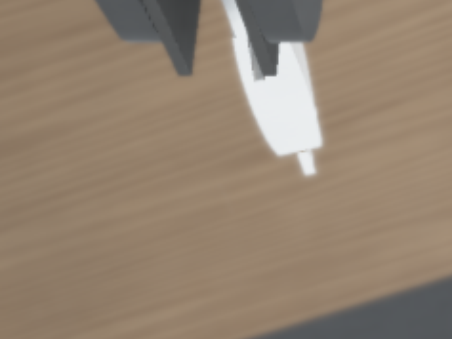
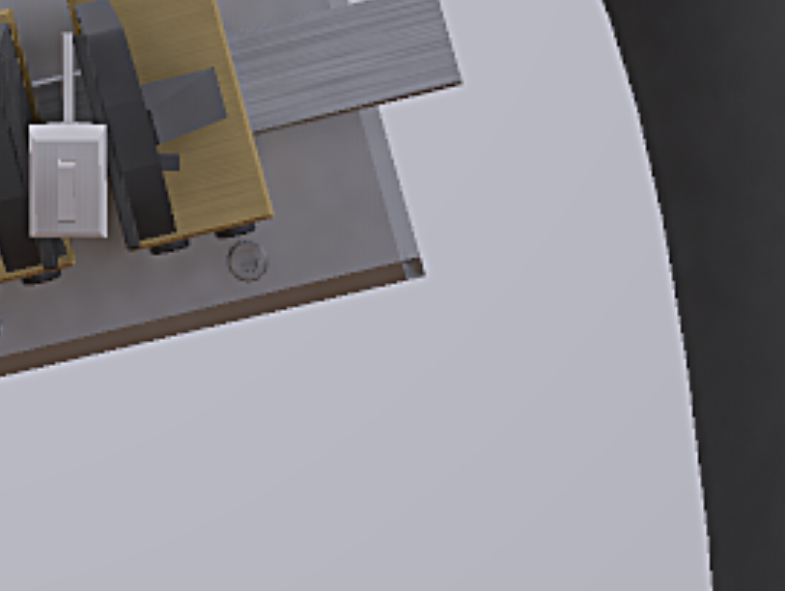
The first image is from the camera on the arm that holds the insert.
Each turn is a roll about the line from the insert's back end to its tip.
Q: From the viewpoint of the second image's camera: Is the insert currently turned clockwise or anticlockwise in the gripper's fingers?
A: Clockwise

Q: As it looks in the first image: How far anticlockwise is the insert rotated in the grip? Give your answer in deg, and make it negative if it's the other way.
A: 14

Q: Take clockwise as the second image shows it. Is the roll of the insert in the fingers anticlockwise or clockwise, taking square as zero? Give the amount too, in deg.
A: 14 deg clockwise

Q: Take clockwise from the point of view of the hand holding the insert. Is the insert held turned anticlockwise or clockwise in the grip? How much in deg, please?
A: 14 deg anticlockwise
